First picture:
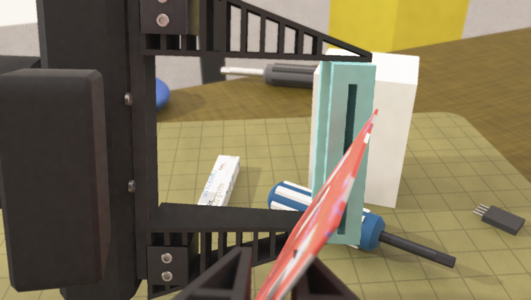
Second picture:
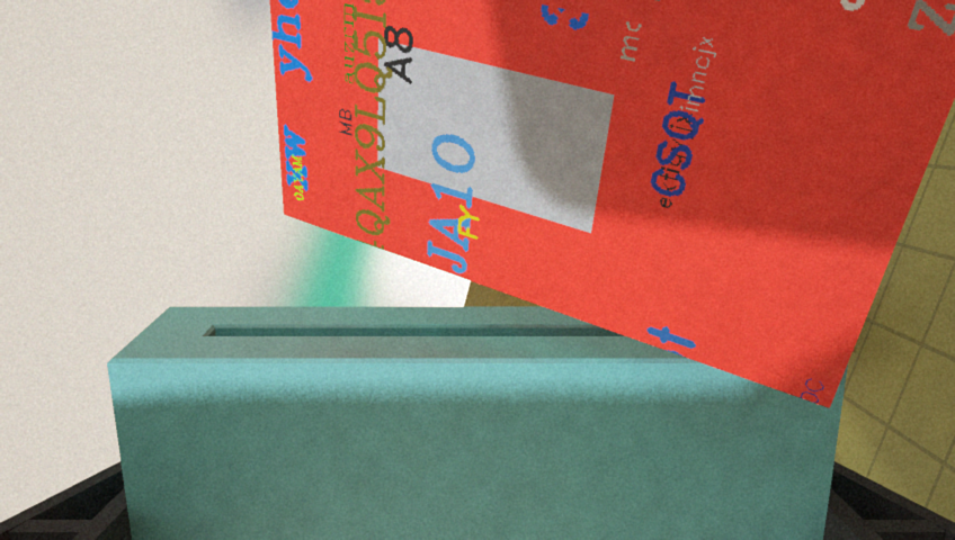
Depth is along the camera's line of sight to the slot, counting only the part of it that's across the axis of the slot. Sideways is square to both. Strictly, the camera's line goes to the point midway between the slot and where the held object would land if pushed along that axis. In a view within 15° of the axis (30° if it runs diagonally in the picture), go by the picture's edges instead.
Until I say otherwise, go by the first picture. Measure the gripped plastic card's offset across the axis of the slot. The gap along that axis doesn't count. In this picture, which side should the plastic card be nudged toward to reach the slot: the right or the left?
It should be nudged toward the right.
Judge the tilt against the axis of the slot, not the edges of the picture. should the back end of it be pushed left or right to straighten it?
right
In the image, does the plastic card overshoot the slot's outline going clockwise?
Yes.
